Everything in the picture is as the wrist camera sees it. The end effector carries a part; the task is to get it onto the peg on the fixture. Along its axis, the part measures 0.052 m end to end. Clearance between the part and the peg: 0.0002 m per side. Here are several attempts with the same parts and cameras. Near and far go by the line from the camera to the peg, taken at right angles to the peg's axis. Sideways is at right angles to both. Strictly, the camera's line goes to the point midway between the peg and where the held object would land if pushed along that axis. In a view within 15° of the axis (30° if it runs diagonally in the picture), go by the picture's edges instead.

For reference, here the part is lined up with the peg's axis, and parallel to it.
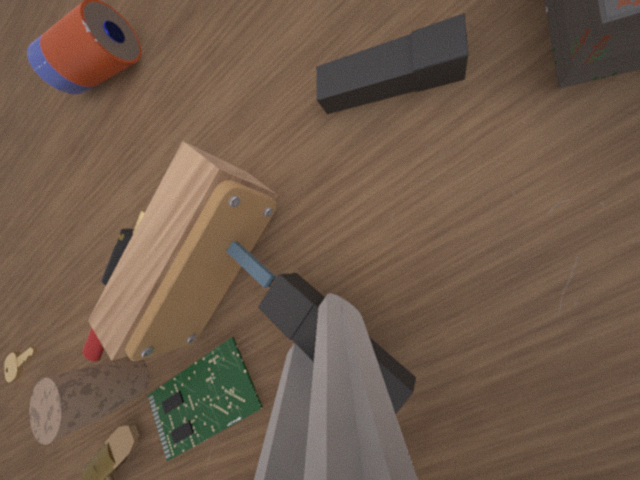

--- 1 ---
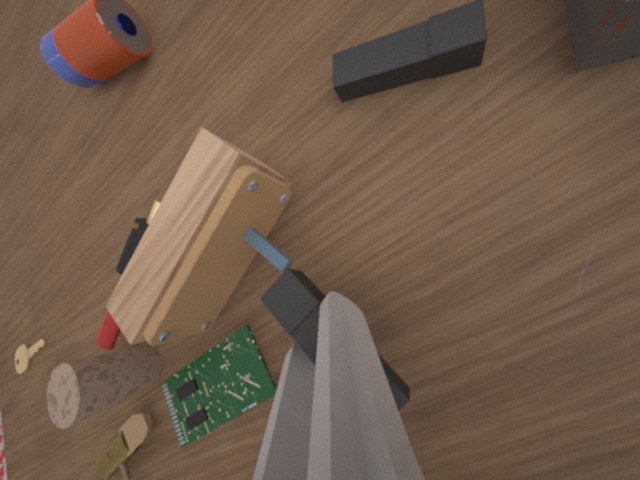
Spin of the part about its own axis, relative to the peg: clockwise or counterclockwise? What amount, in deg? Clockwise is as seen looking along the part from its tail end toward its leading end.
8° clockwise

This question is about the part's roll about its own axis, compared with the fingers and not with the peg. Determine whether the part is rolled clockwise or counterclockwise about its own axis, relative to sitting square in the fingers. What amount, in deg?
8° clockwise

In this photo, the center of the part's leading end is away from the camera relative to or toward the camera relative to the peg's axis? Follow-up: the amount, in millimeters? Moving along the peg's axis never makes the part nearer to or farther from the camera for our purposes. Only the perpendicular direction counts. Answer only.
0.6 mm toward

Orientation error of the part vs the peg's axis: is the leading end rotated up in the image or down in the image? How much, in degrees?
6° up

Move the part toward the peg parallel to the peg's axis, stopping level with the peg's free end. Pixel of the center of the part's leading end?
(276, 279)

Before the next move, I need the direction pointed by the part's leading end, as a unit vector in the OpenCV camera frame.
[-0.68, -0.64, 0.37]

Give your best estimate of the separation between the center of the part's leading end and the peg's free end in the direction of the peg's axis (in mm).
2.7

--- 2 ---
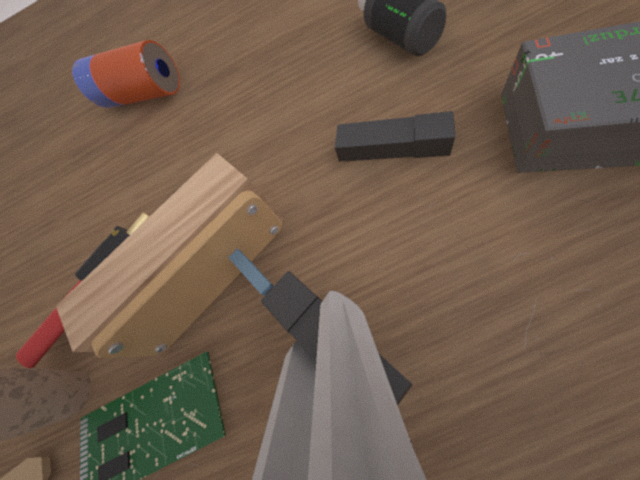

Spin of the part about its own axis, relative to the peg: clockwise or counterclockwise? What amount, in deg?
3° clockwise

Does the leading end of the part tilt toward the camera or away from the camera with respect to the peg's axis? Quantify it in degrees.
9° away

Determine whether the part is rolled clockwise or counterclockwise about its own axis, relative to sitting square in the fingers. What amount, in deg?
21° clockwise

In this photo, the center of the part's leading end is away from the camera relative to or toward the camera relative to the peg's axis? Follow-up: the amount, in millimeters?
0.0 mm

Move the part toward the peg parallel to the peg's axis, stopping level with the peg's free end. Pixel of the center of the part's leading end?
(276, 284)

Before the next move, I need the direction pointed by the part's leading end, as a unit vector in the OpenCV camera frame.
[-0.68, -0.47, 0.57]

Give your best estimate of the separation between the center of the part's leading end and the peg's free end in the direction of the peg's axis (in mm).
3.8

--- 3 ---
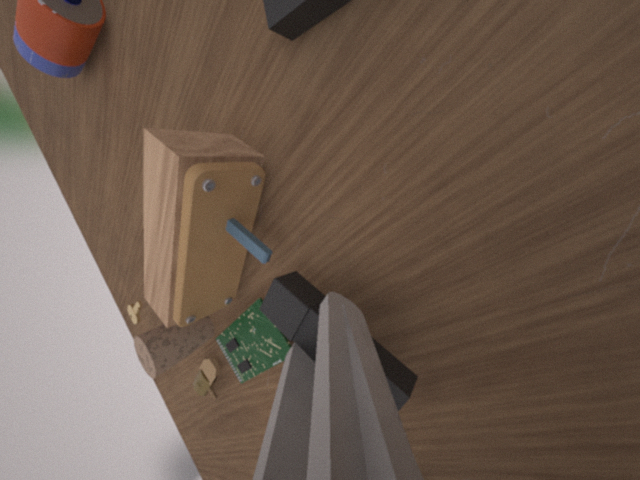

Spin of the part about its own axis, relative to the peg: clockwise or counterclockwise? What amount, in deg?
11° clockwise

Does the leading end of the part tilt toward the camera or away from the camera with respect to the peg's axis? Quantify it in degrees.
0°

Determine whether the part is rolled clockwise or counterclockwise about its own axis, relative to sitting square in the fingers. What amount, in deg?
13° counterclockwise

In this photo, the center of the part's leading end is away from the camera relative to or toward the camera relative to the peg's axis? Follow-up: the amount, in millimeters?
4.3 mm away

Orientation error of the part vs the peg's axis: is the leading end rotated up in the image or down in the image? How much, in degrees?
0°

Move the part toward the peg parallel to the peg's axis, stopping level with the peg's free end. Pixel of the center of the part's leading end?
(261, 274)

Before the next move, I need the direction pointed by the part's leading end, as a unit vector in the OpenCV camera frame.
[-0.74, -0.54, 0.39]

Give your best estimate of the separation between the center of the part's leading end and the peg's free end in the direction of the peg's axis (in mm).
9.4

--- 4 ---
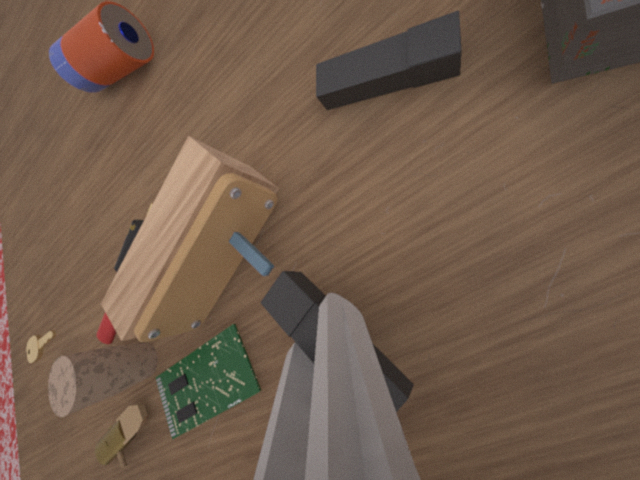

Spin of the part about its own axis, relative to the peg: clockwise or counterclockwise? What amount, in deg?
1° clockwise

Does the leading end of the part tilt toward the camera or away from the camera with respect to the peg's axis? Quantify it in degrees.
1° away

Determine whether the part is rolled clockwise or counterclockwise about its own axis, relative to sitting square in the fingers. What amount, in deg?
0°

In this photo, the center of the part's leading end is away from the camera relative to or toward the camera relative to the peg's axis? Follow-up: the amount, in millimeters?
1.6 mm toward

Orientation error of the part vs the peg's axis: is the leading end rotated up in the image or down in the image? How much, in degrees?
2° up

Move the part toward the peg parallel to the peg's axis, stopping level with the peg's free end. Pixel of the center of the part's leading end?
(266, 271)

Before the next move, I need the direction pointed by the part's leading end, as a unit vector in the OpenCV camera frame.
[-0.69, -0.58, 0.43]

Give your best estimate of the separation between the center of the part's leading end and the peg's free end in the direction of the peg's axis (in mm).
8.7

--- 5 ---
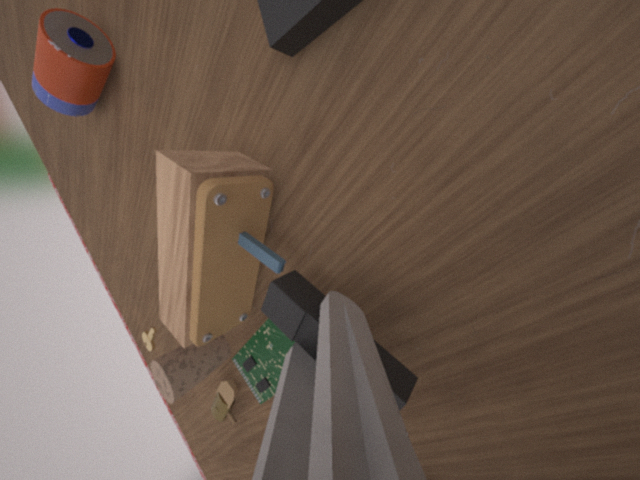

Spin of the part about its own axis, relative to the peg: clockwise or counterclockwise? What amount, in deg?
1° clockwise

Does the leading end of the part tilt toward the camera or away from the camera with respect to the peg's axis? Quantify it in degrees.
4° toward

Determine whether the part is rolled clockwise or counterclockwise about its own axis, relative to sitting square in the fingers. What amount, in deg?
23° counterclockwise

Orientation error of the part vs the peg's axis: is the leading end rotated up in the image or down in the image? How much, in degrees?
4° up

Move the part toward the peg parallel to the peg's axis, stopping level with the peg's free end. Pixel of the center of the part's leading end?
(272, 285)

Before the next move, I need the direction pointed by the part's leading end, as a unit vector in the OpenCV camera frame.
[-0.74, -0.55, 0.38]

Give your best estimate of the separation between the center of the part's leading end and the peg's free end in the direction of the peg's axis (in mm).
2.9
